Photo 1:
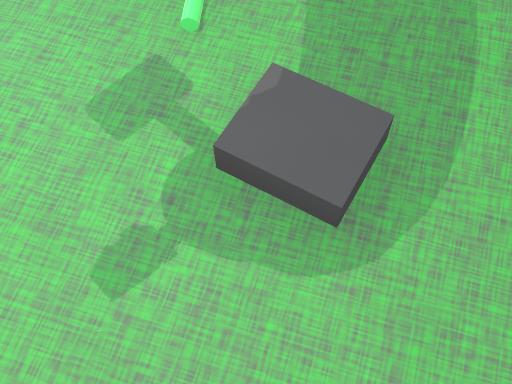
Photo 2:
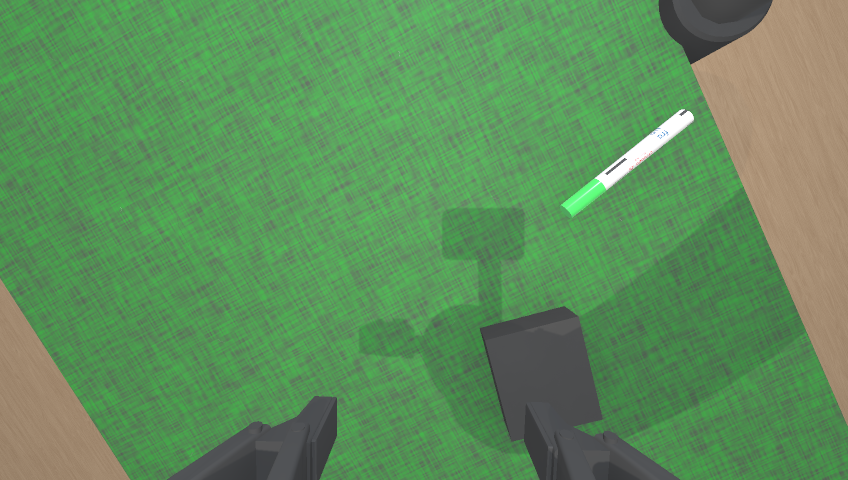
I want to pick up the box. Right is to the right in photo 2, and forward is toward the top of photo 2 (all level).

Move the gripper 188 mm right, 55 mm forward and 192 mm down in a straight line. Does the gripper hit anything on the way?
No
